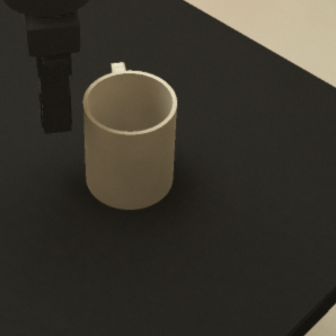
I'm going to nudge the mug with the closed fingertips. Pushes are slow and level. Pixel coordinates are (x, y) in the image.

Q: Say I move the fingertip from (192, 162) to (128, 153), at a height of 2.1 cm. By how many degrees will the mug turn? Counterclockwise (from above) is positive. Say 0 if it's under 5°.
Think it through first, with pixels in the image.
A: In the image, it goes mostly left.
The center of mass is at (128, 140). Projected to the push's height, it's at (128, 155).
The push's line passes through the center of mass.
Pushing left, through the center of mass, slides it with almost no turn.
Answer: 0
